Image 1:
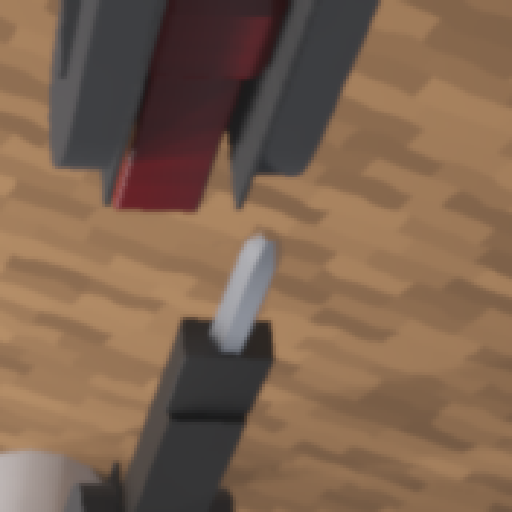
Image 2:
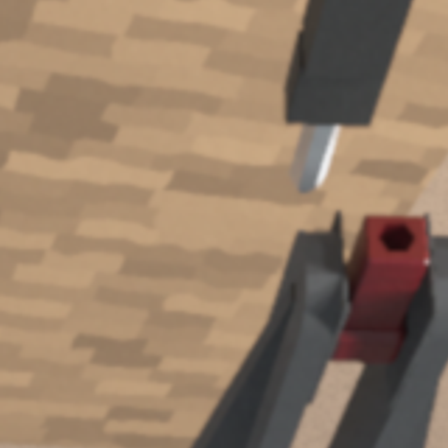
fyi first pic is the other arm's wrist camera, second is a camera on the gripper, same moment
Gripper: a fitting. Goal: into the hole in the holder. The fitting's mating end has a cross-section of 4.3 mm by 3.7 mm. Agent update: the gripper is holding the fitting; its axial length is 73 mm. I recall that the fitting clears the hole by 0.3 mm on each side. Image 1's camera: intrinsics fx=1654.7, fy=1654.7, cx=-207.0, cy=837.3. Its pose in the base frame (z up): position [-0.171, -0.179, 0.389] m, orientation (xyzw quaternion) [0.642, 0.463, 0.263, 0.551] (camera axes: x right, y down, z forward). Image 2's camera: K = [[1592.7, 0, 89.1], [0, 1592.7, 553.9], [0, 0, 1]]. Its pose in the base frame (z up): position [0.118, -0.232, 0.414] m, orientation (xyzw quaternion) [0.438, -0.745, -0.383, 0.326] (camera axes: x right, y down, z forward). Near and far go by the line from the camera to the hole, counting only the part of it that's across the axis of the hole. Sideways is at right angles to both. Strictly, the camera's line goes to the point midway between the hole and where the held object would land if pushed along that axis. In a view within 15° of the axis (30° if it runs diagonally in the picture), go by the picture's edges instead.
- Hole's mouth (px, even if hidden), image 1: [153, 185]
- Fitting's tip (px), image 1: [269, 235]
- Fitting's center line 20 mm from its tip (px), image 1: [216, 368]
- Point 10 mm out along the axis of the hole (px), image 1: [130, 261]
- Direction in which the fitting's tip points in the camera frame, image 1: [0.02, -0.38, -0.92]
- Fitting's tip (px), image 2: [302, 187]
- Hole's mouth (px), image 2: [396, 237]
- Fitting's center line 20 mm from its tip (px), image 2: [335, 78]
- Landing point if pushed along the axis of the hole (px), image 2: [292, 223]
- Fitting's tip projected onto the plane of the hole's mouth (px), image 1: [293, 177]
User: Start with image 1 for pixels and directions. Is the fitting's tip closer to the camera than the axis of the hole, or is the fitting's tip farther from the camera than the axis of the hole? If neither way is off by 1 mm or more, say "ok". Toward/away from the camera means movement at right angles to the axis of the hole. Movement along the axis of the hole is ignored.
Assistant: Farther
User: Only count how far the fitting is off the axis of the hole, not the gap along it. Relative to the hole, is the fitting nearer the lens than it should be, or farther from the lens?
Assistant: Farther
